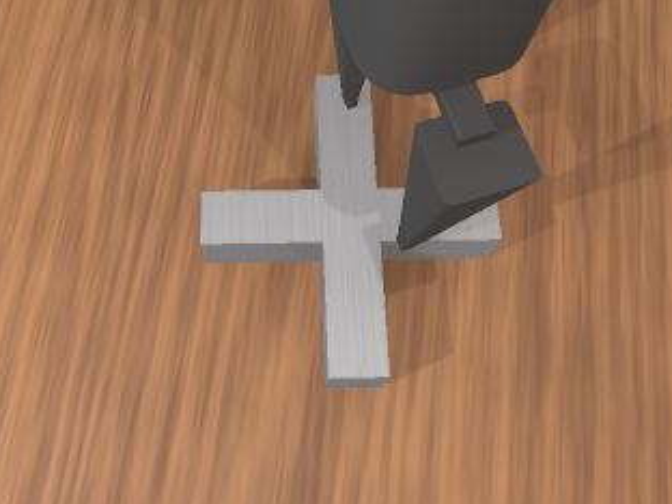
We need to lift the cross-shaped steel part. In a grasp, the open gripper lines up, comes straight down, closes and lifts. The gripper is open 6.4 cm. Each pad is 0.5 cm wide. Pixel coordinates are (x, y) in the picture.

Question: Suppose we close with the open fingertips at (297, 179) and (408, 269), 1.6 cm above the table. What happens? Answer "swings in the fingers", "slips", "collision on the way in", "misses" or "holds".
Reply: holds
